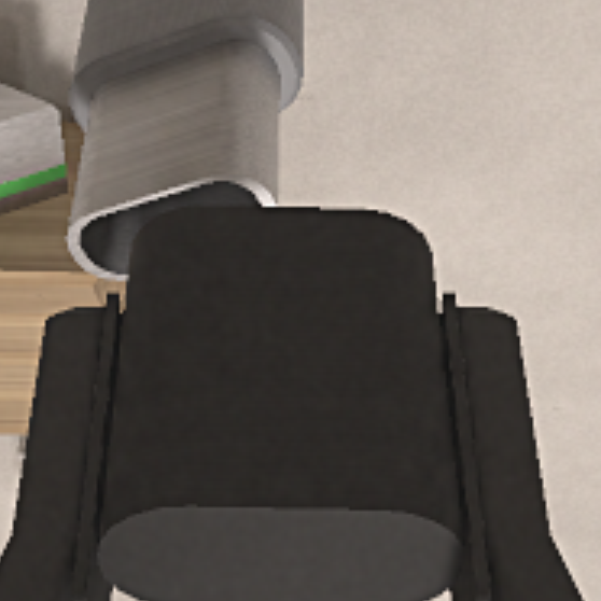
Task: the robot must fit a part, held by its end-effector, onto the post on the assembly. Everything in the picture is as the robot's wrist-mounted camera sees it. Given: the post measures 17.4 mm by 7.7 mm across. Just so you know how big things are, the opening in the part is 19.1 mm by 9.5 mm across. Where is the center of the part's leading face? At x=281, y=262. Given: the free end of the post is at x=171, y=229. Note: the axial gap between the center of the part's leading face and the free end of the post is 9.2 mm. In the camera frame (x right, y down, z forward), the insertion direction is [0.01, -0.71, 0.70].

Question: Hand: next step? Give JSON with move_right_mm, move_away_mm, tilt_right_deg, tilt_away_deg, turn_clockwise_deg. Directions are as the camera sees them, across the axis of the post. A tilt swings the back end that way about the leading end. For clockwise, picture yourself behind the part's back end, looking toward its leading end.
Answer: {"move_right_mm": -8.3, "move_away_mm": 6.2, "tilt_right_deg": -1, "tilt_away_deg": -2, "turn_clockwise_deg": -25}
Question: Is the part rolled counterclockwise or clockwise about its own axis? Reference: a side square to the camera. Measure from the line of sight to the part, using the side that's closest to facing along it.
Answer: clockwise
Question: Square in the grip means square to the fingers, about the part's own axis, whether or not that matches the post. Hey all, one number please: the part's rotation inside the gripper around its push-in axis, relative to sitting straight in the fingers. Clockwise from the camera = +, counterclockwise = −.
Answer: 2°
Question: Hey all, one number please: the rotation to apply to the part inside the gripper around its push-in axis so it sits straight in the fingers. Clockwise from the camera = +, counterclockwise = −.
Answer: -2°
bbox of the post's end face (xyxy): [66, 174, 277, 280]
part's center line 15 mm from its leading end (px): x=281, y=436
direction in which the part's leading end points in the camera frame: [0.00, -0.73, 0.68]
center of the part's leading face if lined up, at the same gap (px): x=162, y=315
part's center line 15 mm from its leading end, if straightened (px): x=278, y=431
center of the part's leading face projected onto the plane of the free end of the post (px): x=282, y=176
